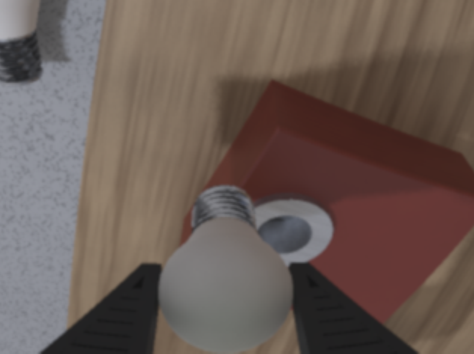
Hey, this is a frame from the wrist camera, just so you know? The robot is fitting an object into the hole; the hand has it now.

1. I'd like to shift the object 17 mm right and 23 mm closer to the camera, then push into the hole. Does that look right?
No. That move goes the wrong way. Tilt the object's tail end 2.5° left and 6.3° farther from the camera, pivoting on its leading end. Move the object 17 mm right and 23 mm farther from the camera. Then push it straight in.

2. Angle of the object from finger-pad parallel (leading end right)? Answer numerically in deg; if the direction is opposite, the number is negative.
0.0
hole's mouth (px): [284, 235]
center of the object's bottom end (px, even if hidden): [223, 208]
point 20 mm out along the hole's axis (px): [288, 279]
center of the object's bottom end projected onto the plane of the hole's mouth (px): [224, 183]
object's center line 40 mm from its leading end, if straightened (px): [219, 318]
